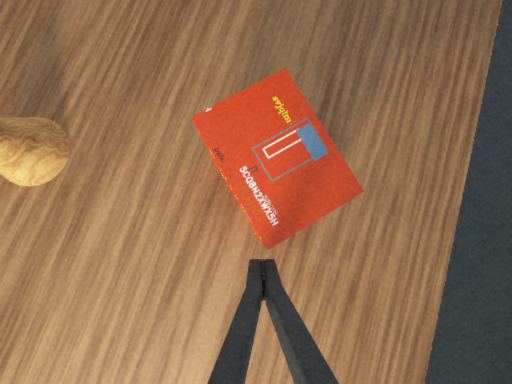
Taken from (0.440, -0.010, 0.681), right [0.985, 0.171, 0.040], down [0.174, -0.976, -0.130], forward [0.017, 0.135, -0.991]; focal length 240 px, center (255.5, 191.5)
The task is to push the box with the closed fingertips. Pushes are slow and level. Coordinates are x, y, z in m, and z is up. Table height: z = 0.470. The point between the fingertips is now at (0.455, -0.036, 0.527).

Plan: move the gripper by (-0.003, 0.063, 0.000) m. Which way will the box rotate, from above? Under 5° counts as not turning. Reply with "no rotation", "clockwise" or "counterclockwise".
no rotation
